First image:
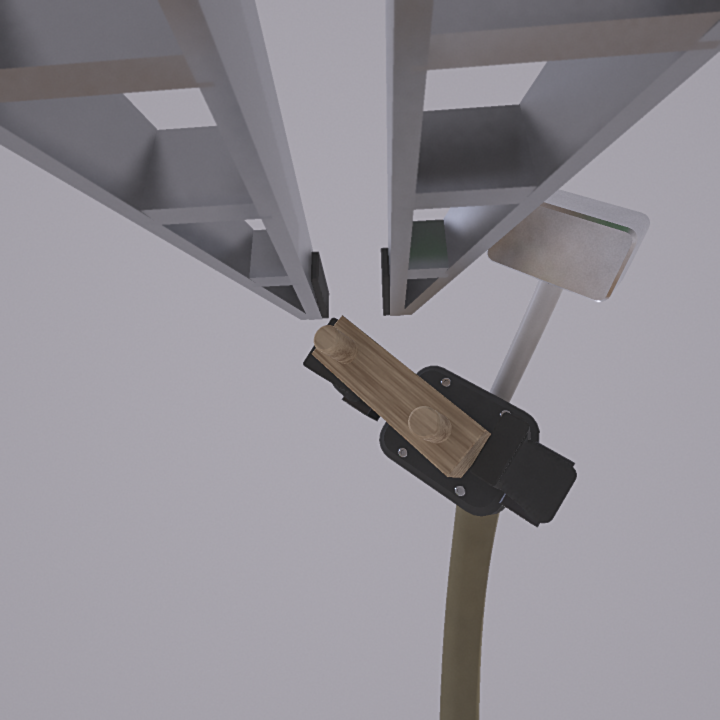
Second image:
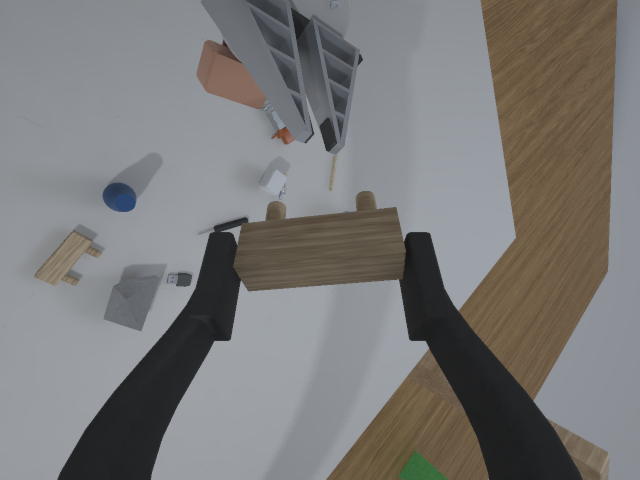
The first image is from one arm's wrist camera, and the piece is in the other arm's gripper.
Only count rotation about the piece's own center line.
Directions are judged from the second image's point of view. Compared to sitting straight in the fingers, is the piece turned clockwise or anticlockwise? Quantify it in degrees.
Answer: 8.8 degrees anticlockwise

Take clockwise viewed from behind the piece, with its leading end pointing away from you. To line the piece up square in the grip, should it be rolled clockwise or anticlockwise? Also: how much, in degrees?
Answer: 8.8 degrees clockwise
